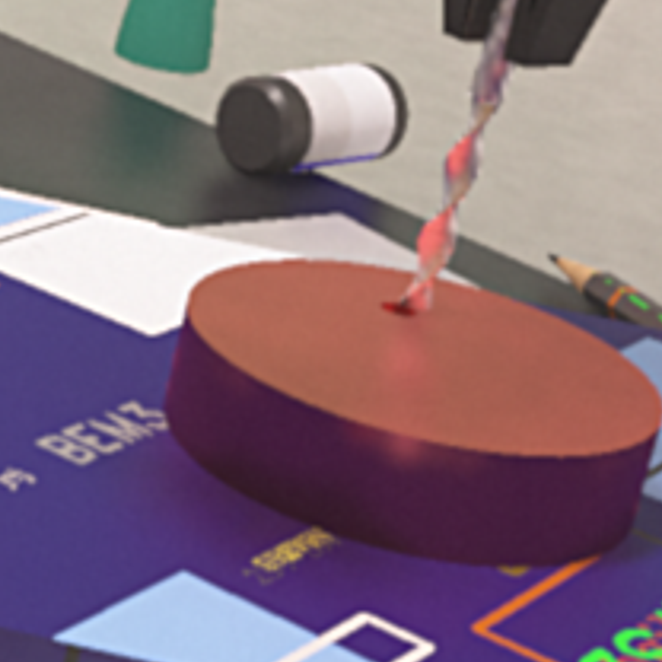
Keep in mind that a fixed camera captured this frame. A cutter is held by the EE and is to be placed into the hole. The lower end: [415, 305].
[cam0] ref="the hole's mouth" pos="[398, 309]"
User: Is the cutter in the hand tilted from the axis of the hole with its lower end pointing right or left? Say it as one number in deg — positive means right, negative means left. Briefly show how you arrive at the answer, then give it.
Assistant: Lower end at [415, 305]
50 mm back along its center line: [493, 73]
If it were straight, that would be at [476, 58]
The difference has a component of 19.7 px right
At about 5.63 px/mm, that's 19.7 / 5.63 = 3.5 mm
Its rear end leans asin(3.5 / 50) = 4° that way, so its lower end points left
Final answer: -4
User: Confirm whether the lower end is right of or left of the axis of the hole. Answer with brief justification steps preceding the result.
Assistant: Lower end at [415, 305], hole at [398, 309]
Gap along the axis ≈ 0.4 mm
Pushed straight in, it lands at [414, 307]
Its miss has a component of 15.3 px right
Scale that way ≈ 5.42 px/mm
Offset = 15.3 / 5.42 = 2.8 mm
Final answer: Right
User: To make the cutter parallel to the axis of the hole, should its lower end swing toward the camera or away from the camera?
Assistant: Toward
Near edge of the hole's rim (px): [396, 315]
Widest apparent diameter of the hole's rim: 37 px
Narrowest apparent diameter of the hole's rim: 12 px
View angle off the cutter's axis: 64°
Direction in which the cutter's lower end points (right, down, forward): [-0.17, 0.88, 0.45]
